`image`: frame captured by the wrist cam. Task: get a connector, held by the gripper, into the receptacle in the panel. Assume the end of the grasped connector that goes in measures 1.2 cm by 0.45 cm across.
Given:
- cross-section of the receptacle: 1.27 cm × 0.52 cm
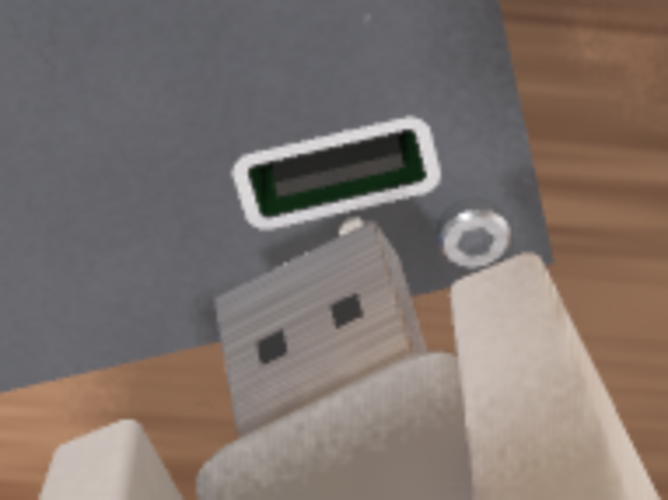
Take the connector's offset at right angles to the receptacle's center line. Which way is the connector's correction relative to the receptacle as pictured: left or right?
Right
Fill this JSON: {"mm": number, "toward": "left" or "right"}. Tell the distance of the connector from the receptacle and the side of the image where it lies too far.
{"mm": 2.9, "toward": "left"}
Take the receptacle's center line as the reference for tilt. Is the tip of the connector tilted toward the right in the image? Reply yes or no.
no
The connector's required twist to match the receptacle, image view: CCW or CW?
CW
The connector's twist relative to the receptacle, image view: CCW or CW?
CCW
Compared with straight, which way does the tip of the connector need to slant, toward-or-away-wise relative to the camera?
Away from the camera
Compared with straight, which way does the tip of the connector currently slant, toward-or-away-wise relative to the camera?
Toward the camera
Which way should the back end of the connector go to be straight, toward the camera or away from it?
Toward the camera, by 7°.
